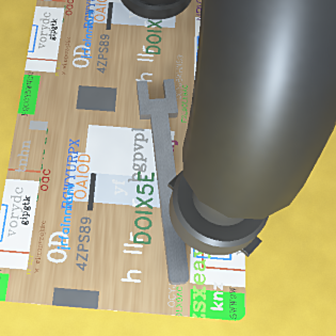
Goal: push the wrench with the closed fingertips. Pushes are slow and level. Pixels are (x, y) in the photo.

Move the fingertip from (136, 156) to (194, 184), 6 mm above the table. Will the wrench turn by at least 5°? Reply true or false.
true
